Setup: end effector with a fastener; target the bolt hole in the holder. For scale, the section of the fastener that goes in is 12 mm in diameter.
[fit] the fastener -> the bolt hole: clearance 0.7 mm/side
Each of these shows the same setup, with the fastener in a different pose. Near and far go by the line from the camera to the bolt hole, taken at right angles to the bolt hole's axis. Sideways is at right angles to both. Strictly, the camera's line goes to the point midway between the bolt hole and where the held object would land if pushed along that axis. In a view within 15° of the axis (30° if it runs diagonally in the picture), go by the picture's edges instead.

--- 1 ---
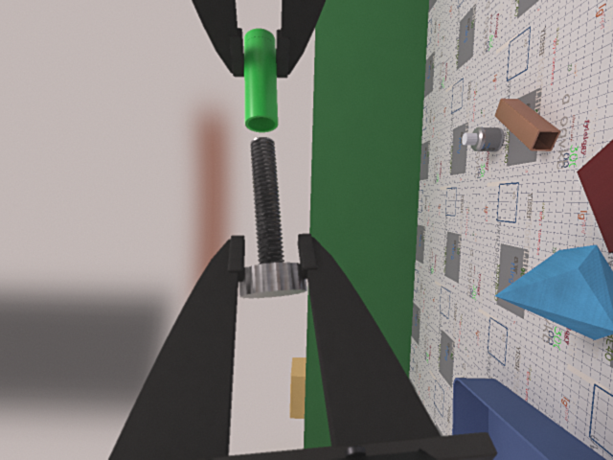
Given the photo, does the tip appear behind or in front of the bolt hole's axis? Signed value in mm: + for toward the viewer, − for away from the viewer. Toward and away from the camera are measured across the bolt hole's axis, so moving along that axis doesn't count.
2.0

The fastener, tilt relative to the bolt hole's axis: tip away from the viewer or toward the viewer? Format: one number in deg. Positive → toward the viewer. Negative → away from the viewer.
-1

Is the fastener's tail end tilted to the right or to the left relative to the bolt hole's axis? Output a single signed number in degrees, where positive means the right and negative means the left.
3
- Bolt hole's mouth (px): (261, 124)
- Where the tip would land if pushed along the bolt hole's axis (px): (261, 122)

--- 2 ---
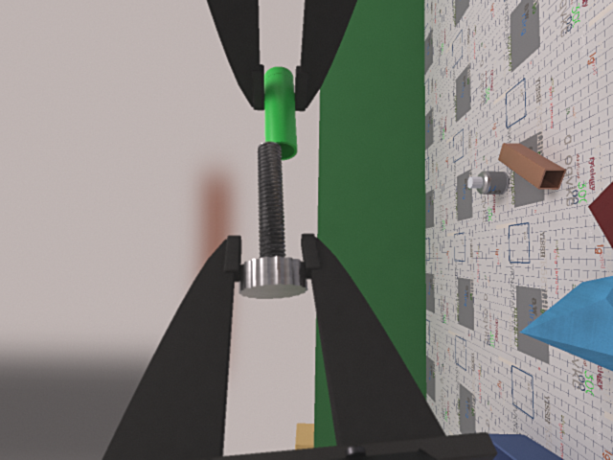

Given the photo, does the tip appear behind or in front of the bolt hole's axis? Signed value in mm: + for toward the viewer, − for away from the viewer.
3.5

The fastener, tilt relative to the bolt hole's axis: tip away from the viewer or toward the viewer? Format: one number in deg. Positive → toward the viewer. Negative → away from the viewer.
1

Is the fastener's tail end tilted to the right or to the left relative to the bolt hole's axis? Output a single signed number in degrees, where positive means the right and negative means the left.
1
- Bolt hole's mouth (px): (281, 151)
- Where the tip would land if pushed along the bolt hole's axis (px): (269, 147)

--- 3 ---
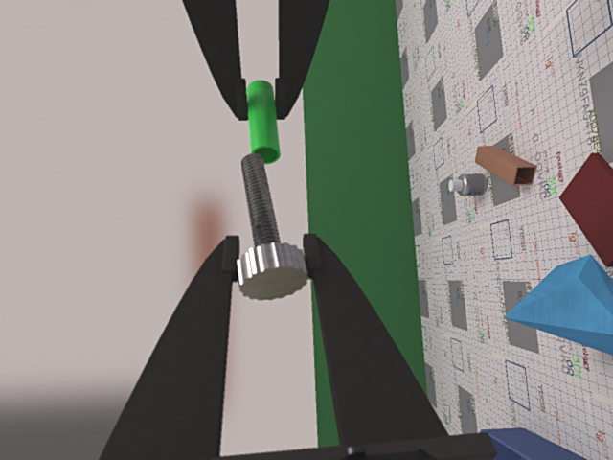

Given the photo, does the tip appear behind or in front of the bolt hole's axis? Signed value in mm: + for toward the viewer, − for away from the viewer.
6.3

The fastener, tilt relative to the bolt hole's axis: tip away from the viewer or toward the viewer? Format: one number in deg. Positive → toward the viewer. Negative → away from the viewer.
-9

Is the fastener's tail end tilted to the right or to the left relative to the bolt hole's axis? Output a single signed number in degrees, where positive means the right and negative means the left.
5
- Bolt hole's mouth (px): (265, 155)
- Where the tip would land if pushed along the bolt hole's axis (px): (251, 148)

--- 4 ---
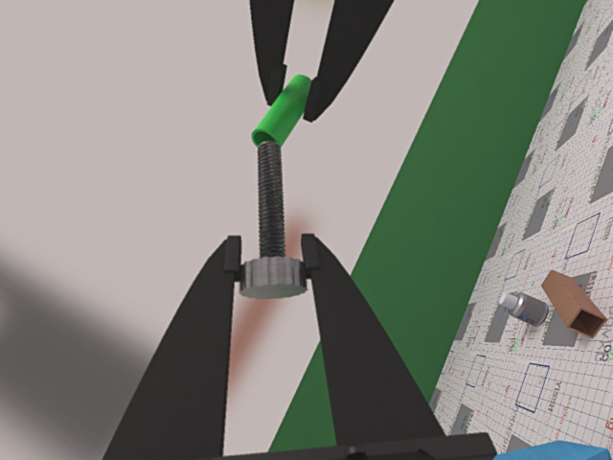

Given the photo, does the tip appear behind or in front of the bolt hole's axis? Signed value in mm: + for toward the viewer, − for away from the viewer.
4.4

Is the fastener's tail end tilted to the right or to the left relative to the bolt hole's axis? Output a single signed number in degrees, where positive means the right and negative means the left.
29
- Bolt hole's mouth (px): (265, 142)
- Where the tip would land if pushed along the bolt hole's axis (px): (273, 141)

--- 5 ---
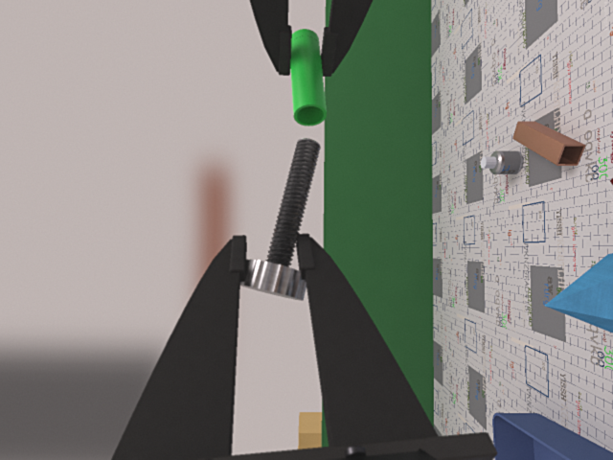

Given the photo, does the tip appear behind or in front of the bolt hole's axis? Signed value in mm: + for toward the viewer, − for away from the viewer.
-1.3

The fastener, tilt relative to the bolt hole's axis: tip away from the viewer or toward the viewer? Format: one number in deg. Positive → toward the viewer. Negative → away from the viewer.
7

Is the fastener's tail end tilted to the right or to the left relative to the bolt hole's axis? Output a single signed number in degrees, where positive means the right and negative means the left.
-17
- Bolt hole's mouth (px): (310, 115)
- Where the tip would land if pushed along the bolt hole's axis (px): (306, 117)

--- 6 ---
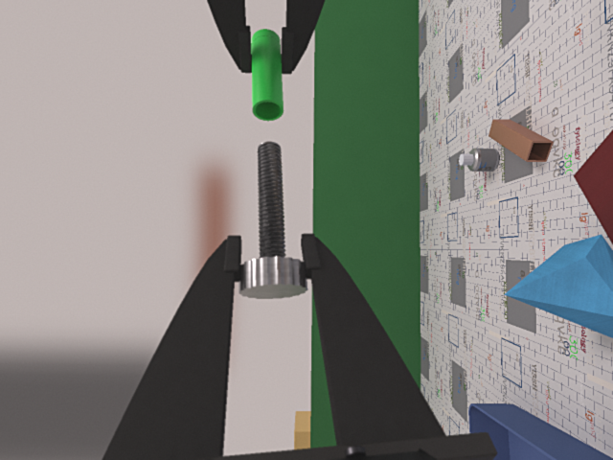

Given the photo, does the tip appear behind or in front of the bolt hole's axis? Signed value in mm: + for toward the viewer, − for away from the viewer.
0.0

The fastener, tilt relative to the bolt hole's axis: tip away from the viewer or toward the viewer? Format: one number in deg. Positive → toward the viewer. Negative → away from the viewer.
0

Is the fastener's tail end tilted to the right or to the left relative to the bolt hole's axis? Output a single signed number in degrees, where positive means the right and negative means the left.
0
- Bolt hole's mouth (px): (268, 110)
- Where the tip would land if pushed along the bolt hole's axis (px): (268, 110)

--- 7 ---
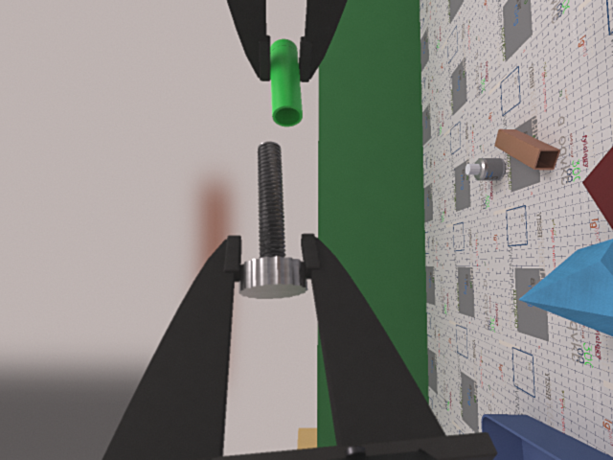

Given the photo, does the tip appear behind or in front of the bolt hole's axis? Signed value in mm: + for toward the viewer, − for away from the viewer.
3.6

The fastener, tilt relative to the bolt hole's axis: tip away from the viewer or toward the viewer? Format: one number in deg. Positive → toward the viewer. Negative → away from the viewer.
2

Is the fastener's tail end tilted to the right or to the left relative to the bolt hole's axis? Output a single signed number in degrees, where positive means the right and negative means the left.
0
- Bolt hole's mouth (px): (287, 116)
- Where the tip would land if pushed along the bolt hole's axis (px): (268, 112)

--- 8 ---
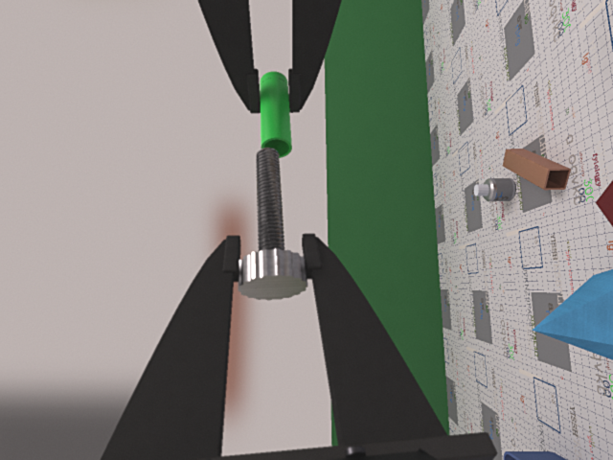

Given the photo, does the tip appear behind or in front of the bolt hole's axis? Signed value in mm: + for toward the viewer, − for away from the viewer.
1.7

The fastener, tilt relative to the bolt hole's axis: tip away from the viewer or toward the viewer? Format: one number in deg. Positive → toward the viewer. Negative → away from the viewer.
-2

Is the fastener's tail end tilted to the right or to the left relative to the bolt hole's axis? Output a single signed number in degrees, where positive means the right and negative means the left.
1
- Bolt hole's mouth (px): (276, 148)
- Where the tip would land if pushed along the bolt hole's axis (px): (267, 146)
